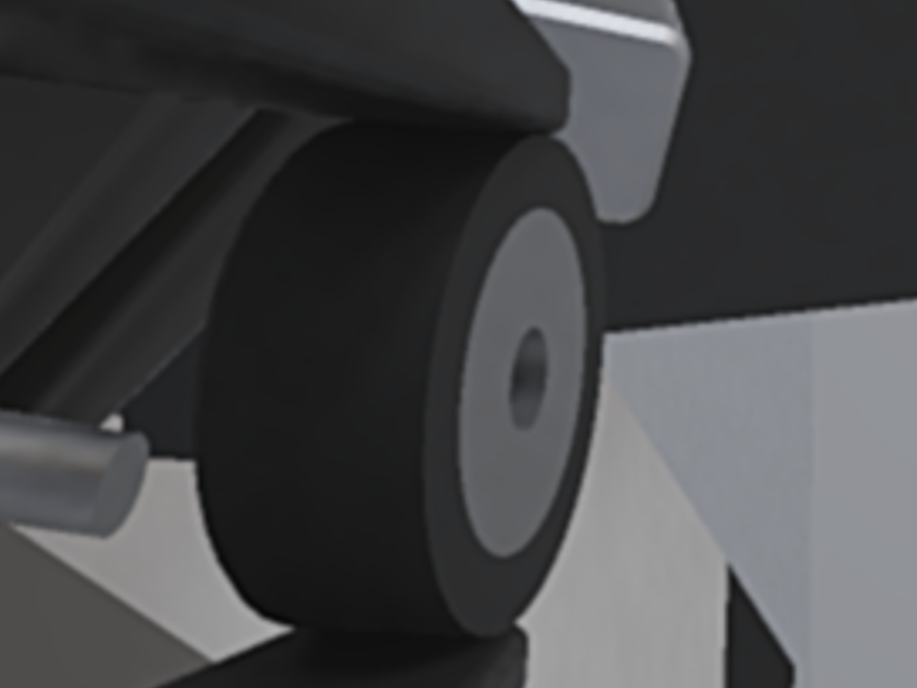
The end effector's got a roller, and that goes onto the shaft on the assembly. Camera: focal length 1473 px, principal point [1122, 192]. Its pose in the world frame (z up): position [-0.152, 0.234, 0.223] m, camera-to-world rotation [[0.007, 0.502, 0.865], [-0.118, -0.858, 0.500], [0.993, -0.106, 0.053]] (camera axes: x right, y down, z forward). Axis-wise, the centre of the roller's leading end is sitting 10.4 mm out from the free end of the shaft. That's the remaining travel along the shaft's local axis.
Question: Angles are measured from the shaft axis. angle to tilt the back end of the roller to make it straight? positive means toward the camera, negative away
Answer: -10°
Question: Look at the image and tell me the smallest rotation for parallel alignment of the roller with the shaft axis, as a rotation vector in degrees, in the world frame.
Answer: [3, 12, 1]
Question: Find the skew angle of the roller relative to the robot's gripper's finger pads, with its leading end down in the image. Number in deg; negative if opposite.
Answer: 0
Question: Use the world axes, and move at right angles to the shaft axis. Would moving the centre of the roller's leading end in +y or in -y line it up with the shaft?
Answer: -y
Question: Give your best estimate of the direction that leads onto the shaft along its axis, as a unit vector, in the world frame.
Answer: [-0.28, 0.20, -0.94]
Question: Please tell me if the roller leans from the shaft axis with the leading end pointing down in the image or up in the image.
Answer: Down
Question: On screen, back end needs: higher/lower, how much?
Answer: Lower, 6°
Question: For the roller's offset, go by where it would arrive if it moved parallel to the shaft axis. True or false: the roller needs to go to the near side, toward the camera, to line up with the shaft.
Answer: False
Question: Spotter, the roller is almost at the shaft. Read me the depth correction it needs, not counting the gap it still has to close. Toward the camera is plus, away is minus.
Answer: -3 mm
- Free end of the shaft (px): [121, 485]
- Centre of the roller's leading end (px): [330, 367]
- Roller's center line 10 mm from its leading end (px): [490, 377]
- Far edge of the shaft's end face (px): [142, 486]
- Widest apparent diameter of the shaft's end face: 111 px
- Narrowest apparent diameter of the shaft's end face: 40 px
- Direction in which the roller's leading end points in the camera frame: [-1.00, -0.07, -0.05]
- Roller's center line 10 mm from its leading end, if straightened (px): [494, 397]
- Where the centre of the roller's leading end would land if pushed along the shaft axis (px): [151, 335]
